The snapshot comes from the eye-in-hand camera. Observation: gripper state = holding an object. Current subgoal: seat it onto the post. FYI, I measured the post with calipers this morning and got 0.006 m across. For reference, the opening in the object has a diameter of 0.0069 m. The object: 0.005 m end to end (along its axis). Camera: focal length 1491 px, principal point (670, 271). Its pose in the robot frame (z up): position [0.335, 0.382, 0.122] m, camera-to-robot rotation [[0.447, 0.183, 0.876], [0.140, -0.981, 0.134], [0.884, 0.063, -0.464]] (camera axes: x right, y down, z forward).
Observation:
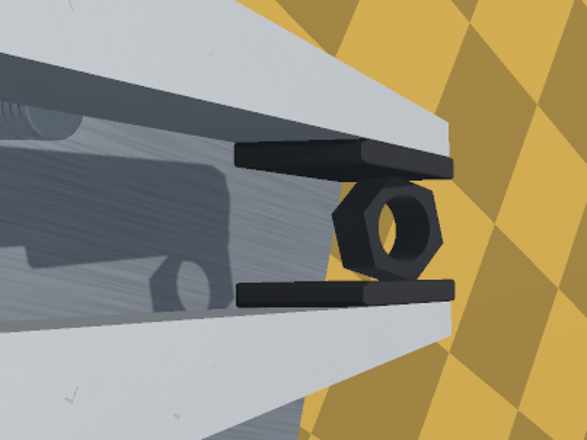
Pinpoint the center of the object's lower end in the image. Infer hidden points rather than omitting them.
(370, 229)
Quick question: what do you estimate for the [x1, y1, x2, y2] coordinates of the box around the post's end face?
[26, 68, 85, 140]
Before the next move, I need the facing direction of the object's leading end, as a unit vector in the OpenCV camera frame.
[-0.80, 0.01, 0.61]
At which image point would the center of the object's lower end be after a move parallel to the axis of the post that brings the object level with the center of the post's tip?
(355, 228)
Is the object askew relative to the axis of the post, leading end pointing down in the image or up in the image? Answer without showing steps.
down
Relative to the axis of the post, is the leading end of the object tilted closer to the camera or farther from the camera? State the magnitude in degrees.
farther, 10°
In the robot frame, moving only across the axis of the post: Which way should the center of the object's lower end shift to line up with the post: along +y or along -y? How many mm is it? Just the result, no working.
+y, 2 mm
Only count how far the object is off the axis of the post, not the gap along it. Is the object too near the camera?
No
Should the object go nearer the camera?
Yes
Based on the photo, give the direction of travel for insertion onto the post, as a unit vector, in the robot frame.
[0.00, 0.00, -1.00]
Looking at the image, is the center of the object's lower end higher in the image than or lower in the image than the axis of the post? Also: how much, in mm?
lower, 10 mm
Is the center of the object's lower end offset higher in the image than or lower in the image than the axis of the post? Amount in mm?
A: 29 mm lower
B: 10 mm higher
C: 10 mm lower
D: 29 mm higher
C
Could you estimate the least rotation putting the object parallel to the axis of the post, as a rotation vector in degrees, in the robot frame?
[2, 10, 0]
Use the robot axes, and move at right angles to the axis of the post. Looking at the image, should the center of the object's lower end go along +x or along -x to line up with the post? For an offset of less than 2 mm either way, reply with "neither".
-x
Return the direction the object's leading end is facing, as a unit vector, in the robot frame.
[0.18, -0.04, -0.98]
